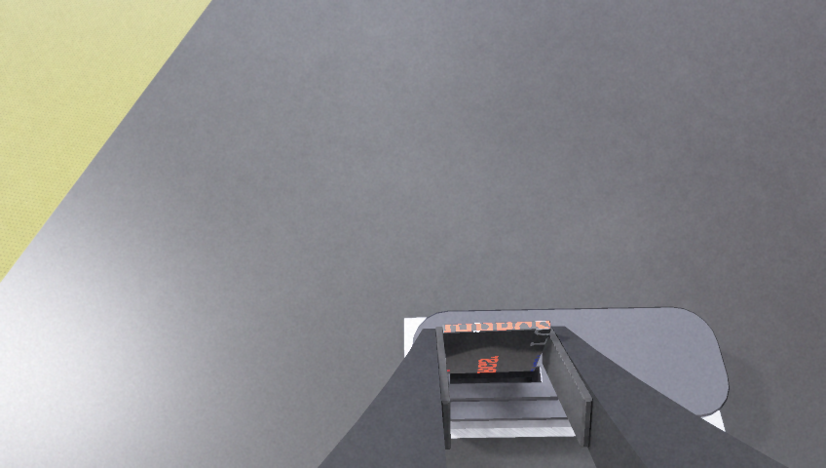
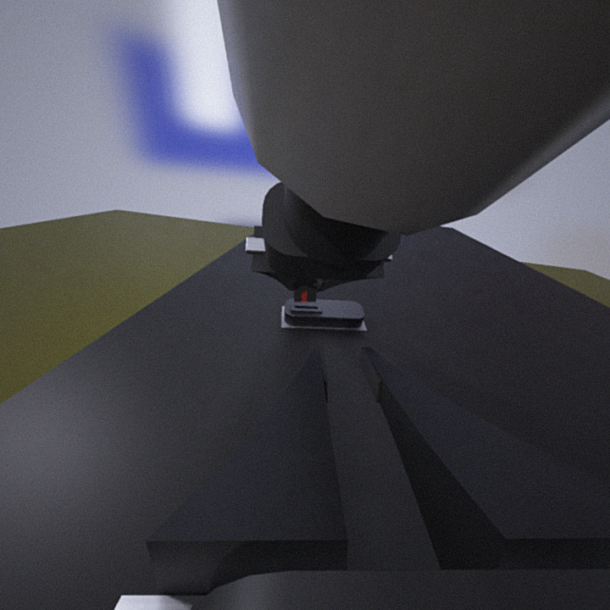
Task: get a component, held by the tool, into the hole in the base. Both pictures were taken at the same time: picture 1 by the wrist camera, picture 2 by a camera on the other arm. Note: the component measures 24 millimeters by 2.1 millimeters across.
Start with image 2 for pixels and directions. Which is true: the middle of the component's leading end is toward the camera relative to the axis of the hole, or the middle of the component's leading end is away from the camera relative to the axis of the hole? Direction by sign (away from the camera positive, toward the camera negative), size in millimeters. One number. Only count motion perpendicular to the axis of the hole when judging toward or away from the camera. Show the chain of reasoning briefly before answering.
Image 2: leading end at (304,301), hole at (306,307)
Image 1: leading end at (489,368), hole at (495,375)
Let g be the gap along the axis, d the offset away from image 2's camera, and s the offset to the right in image 2
s ≈ -2.4 mm
In image 2 it looks 5.8 mm out along the axis: 0.8 g + 0.6 d = 5.8
In image 1 it looks 0.8 mm out along the axis: 0.26 g + 0.88 d + 0.39 s = 0.8
Solving: g = 7.4 mm, d = -0.2 mm
Answer: -0.2
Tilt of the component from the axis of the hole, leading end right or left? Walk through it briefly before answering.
Leading end at (304,301)
20 mm back along its center line: (305,285)
If it were straight, that would be at (306,286)
The difference has a component of 1.3 px left
At about 0.95 px/mm, that's 1.3 / 0.95 = 1.4 mm
Its back end leans asin(1.4 / 20) = 4° that way, so its leading end points right
Answer: right
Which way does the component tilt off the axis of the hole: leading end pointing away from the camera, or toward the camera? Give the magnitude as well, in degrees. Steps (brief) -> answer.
If it were straight, the component would be seen about 54° from end-on
It's seen about 57° from end-on
Its back end leans 57 - 54 = 3° away from the camera, so its leading end points toward the camera
Answer: 3 deg toward
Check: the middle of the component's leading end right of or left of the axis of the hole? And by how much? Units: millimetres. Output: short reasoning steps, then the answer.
Leading end at (304,301), hole at (306,307)
Gap along the axis ≈ 7.4 mm
Pushed straight in, it lands at (304,307)
Its miss has a component of 2.2 px left
Scale that way ≈ 0.9 px/mm
Offset = 2.2 / 0.9 = 2.4 mm
Answer: 2.4 mm left
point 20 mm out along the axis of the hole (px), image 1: (504,356)
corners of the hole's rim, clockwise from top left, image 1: (449,368), (539,367), (541,381), (450,383)
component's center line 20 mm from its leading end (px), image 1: (493,344)
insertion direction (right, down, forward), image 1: [0.01, 0.47, 0.88]
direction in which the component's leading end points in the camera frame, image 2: [-0.04, 0.83, 0.56]
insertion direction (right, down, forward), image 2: [-0.10, 0.80, 0.60]
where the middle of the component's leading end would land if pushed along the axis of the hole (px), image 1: (486,375)
